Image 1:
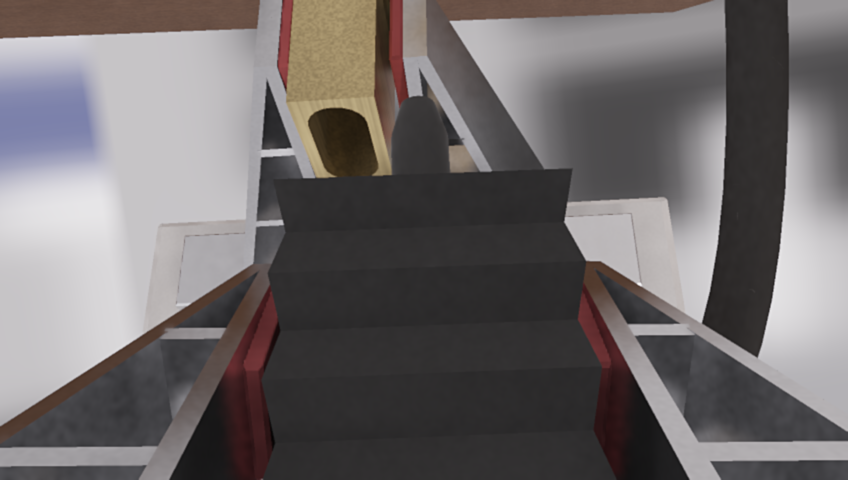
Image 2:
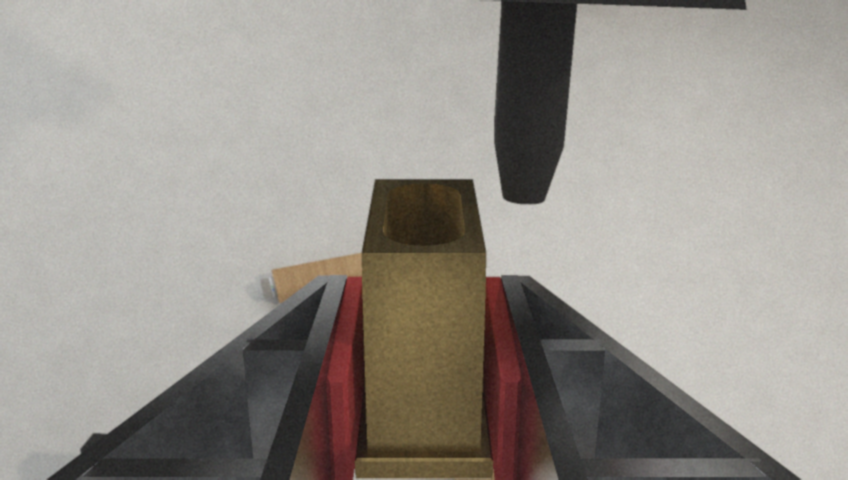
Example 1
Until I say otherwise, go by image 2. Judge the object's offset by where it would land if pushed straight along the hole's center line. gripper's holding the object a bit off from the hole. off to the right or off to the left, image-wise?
to the right
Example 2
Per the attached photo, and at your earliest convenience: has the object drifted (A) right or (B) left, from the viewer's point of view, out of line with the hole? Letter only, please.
A
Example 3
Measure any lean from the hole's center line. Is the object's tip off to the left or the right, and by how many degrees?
The left, 1.6°
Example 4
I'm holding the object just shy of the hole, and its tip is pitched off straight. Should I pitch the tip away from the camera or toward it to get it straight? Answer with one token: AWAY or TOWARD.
AWAY
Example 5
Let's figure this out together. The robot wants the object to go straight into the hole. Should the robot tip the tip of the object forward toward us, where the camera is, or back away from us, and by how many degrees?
Back away from us, 1.6 degrees.
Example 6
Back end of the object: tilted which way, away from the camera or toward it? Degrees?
Away from the camera, 1.6°
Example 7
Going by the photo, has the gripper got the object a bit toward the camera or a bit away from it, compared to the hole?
A bit away from the camera, 8 mm.
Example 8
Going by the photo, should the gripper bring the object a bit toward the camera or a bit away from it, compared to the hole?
A bit toward the camera, 8 mm.
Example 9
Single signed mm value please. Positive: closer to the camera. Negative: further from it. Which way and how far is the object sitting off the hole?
-8
